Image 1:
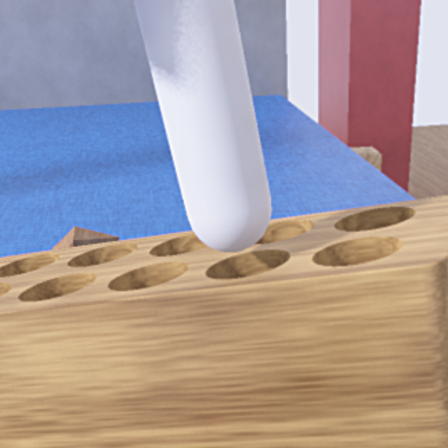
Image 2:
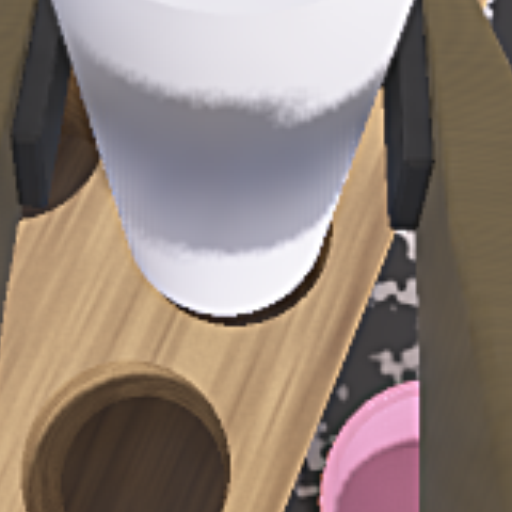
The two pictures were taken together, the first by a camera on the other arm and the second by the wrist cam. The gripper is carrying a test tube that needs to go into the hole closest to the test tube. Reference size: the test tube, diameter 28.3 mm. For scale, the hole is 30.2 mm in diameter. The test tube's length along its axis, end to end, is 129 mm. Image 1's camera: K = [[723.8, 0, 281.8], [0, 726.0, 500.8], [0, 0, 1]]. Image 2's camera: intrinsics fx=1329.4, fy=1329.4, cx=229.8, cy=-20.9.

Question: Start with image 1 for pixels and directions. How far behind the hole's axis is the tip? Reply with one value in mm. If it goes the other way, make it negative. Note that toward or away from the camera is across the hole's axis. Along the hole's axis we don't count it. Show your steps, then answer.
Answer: Tip at [238, 249], hole at [247, 264]
Gap along the axis ≈ 4.9 mm
Pushed straight in, it lands at [241, 264]
Its miss has a component of 1.2 px away from the viewer
Scale that way ≈ 0.78 px/mm
Offset = 1.2 / 0.78 = 1.5 mm
Answer: 1.5
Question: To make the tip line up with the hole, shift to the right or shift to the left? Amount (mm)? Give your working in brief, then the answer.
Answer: Tip at [238, 249], hole at [247, 264]
Gap along the axis ≈ 4.9 mm
Pushed straight in, it lands at [241, 264]
Its miss has a component of 6.0 px to the left
Scale that way ≈ 2.89 px/mm
Offset = 6.0 / 2.89 = 2.1 mm
Answer: Right, 2.1 mm
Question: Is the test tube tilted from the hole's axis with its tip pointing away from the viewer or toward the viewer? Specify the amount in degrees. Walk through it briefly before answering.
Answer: If it were straight, the test tube would be seen about 76° from end-on
It's seen about 77° from end-on
Its tail end leans 77 - 76 = 1° away from the viewer, so its tip points toward the viewer
Answer: Toward, 1 degree
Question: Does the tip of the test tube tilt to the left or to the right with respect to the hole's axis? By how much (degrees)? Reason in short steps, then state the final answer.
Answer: Tip at [238, 249]
50 mm back along its center line: [202, 84]
If it were straight, that would be at [202, 84]
The difference has a component of 0.1 px to the left
At about 3.27 px/mm, that's 0.1 / 3.27 = 0.0 mm
Its tail end leans asin(0.0 / 50) = 0° that way
Answer: 0 degrees
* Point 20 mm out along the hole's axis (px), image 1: [234, 203]
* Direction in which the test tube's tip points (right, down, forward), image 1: [0.19, 0.82, 0.54]
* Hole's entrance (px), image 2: [234, 225]
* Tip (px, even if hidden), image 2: [224, 232]
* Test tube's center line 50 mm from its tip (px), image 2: [226, 143]
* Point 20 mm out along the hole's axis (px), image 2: [237, 196]
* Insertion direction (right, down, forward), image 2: [-0.02, 0.38, 0.92]
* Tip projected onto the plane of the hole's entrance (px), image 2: [223, 238]
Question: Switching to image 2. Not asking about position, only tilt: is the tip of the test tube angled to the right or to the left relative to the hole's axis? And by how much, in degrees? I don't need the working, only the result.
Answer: 0 degrees
